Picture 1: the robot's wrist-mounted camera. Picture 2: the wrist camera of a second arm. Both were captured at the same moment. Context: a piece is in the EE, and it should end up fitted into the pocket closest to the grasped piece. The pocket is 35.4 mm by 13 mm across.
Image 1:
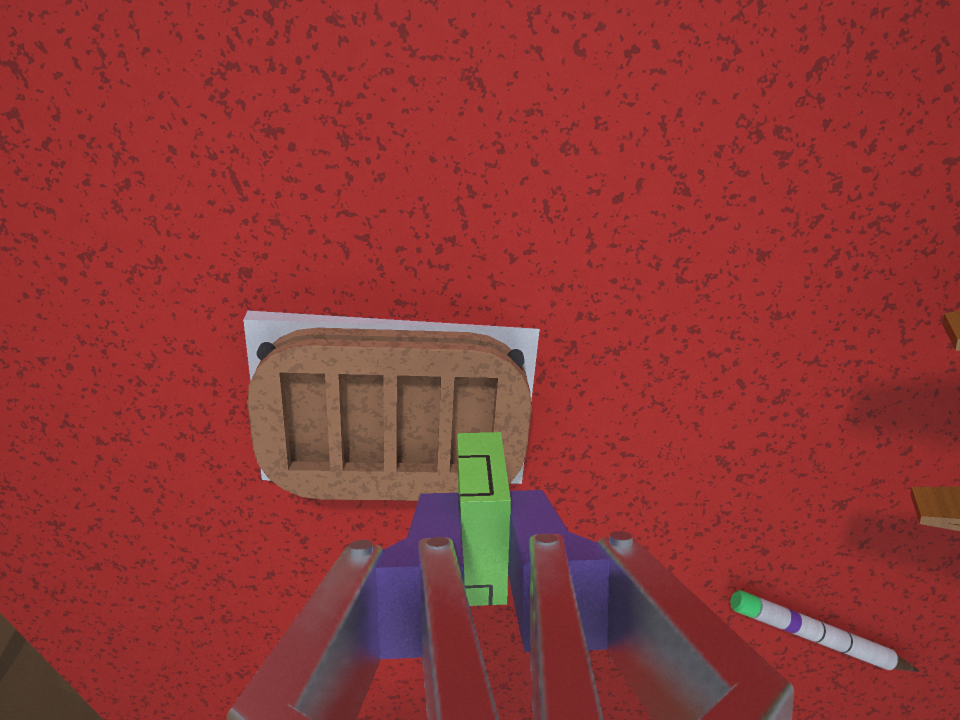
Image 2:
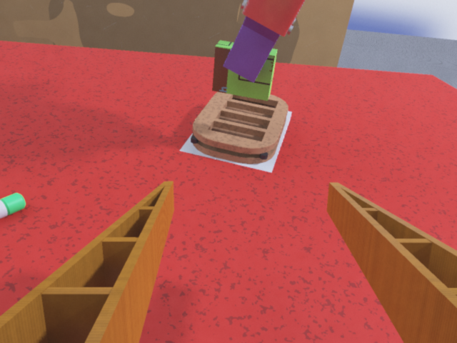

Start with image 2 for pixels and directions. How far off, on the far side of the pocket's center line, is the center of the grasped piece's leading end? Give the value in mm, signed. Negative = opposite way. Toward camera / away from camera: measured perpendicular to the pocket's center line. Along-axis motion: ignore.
-0.3
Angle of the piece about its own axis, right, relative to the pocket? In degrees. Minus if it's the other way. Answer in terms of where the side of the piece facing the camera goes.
3
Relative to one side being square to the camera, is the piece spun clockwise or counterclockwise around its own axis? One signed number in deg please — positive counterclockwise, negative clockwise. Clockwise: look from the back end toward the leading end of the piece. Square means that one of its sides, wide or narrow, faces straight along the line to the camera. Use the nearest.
-8
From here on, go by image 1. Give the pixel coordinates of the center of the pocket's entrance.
(472, 427)
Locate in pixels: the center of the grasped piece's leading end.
(478, 483)
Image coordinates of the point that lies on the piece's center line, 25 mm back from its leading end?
(484, 549)
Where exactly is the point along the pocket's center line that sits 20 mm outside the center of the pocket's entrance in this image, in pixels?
(476, 467)
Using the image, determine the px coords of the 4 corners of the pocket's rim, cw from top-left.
(454, 376), (498, 377), (489, 473), (449, 472)
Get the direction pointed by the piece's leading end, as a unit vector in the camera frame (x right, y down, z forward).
[-0.06, -0.48, 0.87]
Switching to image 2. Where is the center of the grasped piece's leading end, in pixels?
(241, 92)
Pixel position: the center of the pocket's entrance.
(236, 130)
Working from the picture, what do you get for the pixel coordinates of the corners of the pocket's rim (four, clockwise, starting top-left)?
(213, 120), (265, 132), (261, 141), (207, 129)
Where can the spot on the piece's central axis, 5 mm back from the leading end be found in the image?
(242, 84)
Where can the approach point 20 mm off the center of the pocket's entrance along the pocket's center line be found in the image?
(240, 102)
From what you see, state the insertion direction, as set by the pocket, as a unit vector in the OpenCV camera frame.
[-0.10, 0.81, 0.58]
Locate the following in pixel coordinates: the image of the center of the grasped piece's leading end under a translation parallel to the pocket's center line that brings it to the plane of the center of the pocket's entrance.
(236, 131)
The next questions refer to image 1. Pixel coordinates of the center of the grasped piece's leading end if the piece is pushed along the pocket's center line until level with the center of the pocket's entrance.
(474, 427)
